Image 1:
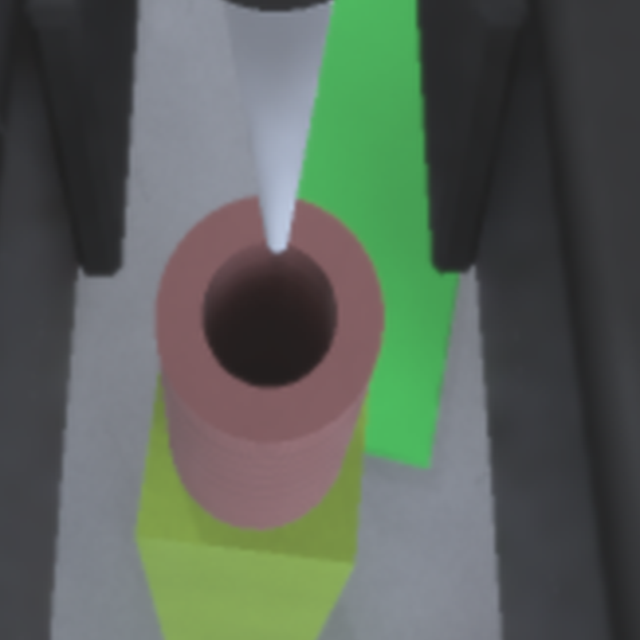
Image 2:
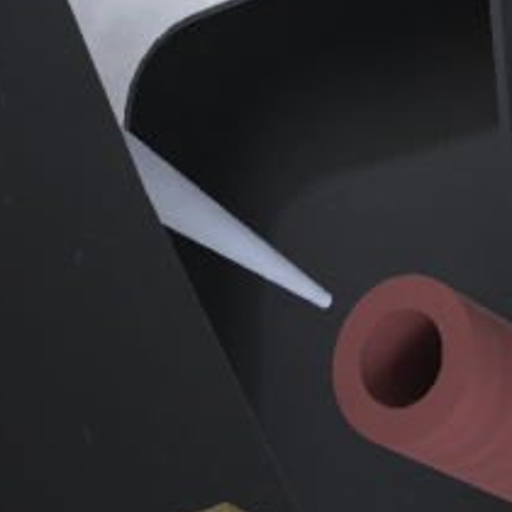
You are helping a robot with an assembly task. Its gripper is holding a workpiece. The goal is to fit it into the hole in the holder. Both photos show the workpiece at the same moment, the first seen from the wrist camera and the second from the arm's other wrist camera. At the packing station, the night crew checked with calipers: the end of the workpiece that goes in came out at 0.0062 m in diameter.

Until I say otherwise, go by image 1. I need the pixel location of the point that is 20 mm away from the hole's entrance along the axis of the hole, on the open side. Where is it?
x=278, y=228
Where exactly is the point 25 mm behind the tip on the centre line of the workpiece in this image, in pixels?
x=277, y=43
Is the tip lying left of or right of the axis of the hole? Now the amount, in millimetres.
right, 0.1 mm
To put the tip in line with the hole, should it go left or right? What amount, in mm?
left, 0.1 mm
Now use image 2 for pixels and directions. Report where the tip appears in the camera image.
x=326, y=300
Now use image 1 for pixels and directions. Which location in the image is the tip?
x=277, y=240
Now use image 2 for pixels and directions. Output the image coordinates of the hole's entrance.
x=400, y=357
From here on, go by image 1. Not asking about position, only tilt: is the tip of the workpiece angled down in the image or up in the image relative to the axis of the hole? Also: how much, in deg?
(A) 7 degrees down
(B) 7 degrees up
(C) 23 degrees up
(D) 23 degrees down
A
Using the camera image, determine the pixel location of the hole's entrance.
x=269, y=313
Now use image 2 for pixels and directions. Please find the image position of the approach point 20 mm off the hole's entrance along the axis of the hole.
x=260, y=285
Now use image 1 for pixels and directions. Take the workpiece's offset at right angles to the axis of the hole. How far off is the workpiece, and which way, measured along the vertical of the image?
1.6 mm toward the top
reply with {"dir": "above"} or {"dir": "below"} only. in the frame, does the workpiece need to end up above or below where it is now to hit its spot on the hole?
{"dir": "below"}
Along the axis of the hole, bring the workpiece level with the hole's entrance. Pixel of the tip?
x=272, y=286
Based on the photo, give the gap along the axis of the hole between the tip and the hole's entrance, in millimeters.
11.0 mm
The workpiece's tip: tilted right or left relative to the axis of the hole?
right
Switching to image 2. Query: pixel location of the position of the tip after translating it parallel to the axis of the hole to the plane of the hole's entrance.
x=399, y=339
